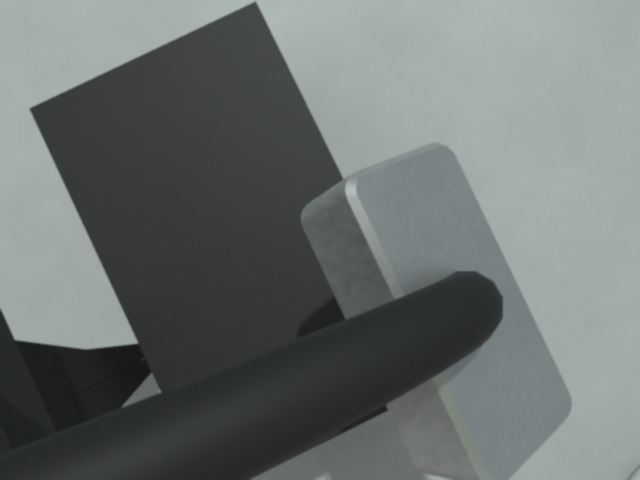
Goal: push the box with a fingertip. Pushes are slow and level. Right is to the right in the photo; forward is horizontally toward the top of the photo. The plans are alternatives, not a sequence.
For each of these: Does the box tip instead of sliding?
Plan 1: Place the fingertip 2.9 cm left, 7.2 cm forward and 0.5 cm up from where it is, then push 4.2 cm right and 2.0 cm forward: No.
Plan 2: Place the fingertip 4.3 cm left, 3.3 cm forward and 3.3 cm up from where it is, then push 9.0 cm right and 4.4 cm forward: No.
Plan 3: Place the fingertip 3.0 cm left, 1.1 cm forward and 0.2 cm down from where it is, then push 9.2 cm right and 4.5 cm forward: No.
